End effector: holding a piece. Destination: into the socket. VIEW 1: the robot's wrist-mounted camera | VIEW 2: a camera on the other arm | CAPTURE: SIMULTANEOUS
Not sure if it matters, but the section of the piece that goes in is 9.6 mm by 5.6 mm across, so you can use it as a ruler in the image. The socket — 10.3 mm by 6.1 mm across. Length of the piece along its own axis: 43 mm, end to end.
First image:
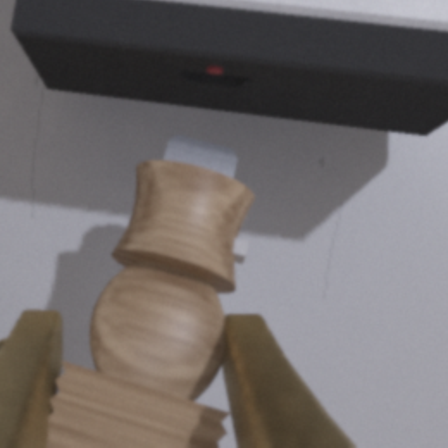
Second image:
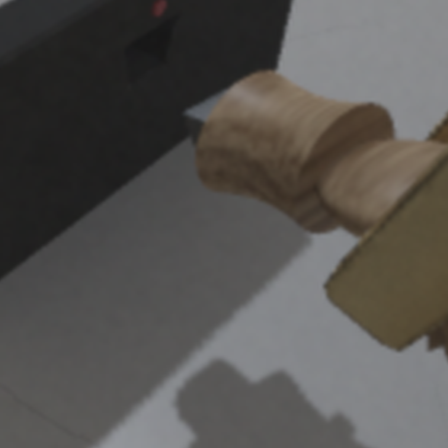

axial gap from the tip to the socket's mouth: 8.8 mm
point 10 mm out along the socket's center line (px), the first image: (205, 151)
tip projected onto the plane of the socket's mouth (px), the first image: (209, 87)
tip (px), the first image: (203, 147)
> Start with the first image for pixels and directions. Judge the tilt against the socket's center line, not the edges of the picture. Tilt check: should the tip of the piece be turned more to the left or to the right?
left
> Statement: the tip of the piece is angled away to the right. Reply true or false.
true
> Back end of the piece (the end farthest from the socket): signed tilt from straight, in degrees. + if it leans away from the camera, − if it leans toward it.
-13.9°
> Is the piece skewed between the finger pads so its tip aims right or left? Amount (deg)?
right, 14.7°
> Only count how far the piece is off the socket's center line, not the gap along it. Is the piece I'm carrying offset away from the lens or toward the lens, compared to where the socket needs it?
It's offset away from the lens.
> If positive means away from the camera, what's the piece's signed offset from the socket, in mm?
+4.5 mm
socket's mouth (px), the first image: (213, 80)
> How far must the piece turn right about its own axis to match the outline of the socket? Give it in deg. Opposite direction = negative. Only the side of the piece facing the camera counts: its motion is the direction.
-1.5
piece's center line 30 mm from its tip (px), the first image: (149, 366)
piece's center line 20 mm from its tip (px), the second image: (363, 175)
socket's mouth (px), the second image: (150, 52)
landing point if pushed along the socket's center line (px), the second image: (144, 85)
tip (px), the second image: (207, 117)
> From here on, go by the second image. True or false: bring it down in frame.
False
